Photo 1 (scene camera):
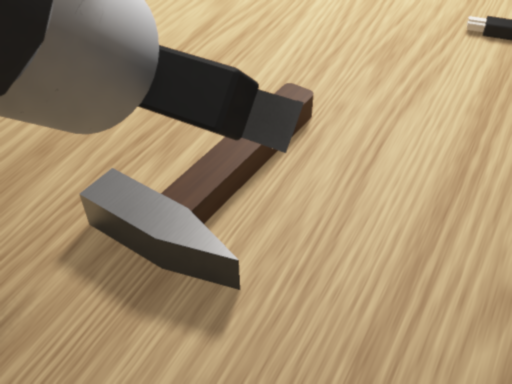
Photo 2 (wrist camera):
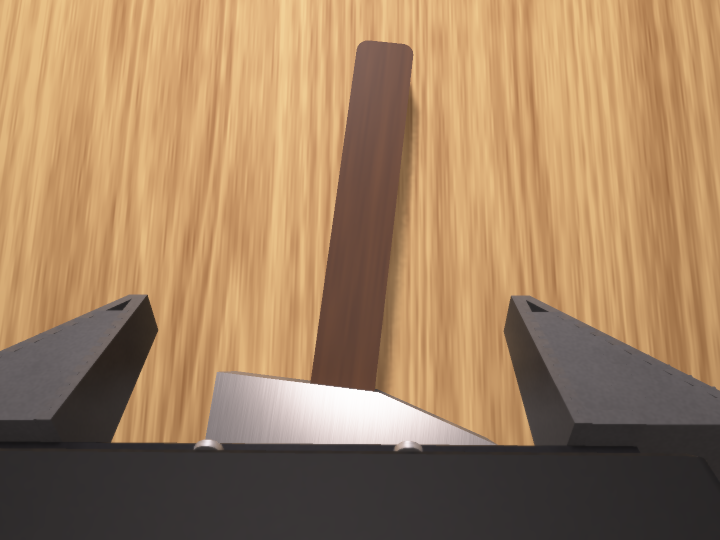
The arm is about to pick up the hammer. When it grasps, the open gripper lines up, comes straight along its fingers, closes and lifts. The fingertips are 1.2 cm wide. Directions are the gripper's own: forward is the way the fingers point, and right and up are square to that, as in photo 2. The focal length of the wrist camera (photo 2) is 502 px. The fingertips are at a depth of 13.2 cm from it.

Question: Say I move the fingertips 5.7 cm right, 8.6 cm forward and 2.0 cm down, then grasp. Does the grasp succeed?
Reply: No.
